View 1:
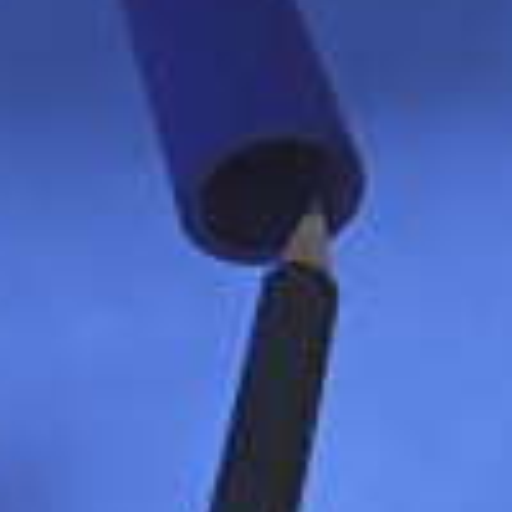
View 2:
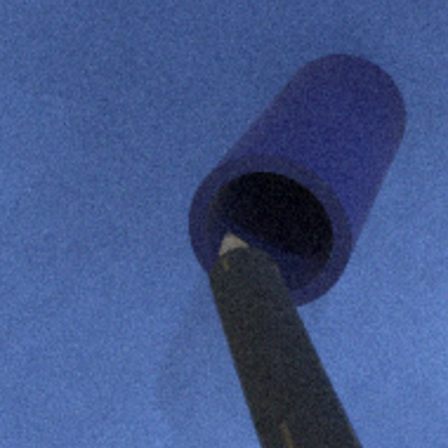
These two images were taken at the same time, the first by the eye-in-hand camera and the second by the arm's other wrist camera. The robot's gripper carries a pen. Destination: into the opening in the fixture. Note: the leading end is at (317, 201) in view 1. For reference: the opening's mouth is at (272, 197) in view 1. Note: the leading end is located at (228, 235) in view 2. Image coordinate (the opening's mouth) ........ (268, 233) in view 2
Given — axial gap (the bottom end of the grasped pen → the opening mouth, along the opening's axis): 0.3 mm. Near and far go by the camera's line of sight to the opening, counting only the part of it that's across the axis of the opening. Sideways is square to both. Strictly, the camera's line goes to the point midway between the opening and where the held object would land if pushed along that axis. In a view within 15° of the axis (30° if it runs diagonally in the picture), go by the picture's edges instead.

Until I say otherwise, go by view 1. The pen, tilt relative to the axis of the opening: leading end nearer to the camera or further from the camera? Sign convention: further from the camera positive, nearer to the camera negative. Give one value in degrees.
12

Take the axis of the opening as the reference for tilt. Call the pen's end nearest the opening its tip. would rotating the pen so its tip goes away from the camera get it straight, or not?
no

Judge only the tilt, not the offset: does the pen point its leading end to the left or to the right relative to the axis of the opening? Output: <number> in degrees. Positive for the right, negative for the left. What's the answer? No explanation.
18

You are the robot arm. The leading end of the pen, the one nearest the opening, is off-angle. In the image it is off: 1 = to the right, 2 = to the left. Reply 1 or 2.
1

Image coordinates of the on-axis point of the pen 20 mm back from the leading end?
(289, 343)

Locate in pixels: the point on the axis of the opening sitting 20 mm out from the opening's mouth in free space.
(321, 357)

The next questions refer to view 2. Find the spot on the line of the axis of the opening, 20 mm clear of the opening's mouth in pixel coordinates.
(222, 306)

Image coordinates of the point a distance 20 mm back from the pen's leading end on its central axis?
(254, 305)

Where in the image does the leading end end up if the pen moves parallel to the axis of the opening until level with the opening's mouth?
(228, 234)

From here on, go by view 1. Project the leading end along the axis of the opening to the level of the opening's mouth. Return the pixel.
(316, 199)
